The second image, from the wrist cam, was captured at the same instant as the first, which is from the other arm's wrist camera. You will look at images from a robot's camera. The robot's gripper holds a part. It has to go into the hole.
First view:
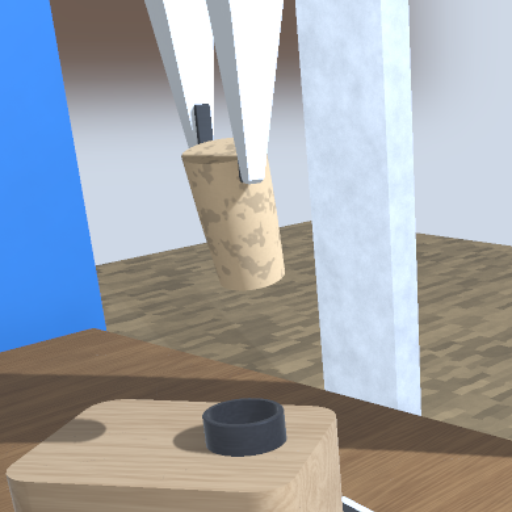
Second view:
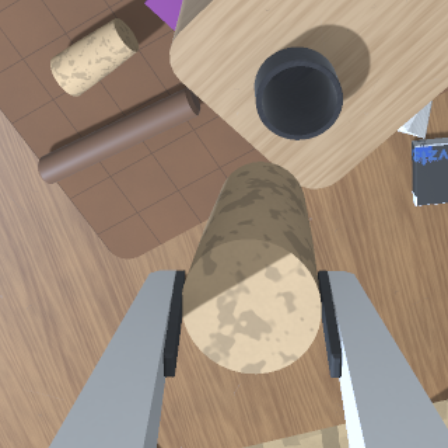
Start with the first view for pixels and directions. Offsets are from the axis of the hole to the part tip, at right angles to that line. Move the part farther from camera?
Yes

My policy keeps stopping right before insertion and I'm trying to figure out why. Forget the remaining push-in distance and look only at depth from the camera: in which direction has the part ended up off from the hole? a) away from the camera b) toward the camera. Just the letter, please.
b

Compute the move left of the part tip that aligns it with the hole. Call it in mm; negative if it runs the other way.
7.2

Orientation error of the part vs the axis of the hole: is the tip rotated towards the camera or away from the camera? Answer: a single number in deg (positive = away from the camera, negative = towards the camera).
10

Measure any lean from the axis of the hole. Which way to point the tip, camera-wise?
Toward the camera.

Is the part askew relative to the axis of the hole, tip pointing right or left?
right

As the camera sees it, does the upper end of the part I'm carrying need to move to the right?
Yes
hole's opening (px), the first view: [243, 411]
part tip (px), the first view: [252, 276]
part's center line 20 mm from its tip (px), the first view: [237, 210]
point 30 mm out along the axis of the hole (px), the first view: [232, 320]
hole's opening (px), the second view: [299, 101]
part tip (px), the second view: [262, 203]
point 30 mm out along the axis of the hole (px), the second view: [313, 156]
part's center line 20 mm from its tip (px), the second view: [256, 251]
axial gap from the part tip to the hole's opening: 45.8 mm
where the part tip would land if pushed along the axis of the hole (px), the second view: [254, 107]
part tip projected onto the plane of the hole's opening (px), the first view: [267, 421]
